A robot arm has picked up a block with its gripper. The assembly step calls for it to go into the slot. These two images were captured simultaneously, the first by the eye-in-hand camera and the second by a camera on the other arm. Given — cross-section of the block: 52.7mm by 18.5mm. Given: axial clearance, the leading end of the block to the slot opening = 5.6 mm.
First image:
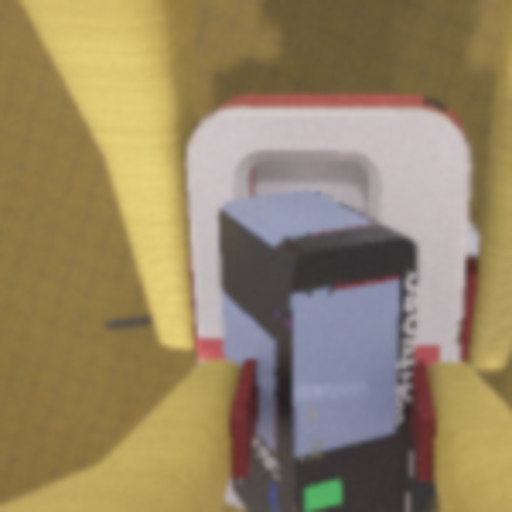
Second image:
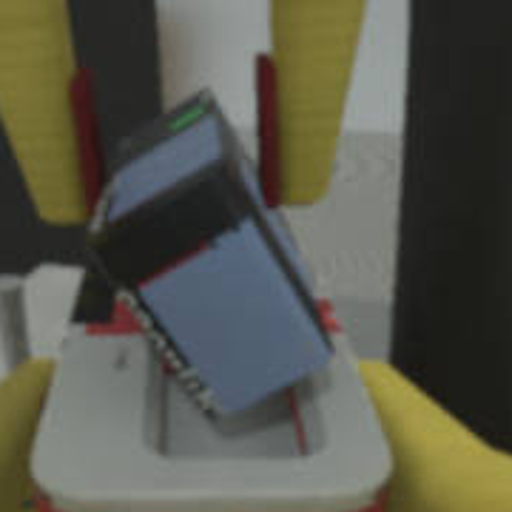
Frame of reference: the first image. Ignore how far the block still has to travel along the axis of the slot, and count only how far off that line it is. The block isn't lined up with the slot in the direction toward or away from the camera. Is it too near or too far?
Too far
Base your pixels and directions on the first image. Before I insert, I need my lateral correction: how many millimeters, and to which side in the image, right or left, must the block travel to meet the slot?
3.5 mm, right
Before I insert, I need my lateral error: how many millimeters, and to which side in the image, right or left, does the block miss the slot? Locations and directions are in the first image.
3.5 mm, left
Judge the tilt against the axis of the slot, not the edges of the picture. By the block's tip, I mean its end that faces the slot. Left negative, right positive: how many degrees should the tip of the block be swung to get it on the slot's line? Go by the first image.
30°
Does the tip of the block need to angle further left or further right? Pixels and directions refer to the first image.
Further right
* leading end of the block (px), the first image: [277, 350]
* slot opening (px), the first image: [308, 322]
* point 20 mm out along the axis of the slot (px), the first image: [293, 372]
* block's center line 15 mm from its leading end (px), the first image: [316, 387]
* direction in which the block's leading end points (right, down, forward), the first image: [-0.42, -0.37, 0.83]
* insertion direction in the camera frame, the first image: [0.11, -0.39, 0.91]
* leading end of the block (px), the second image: [254, 303]
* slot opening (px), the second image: [224, 344]
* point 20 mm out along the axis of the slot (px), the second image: [227, 221]
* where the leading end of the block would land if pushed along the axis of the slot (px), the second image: [252, 335]
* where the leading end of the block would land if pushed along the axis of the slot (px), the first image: [282, 337]
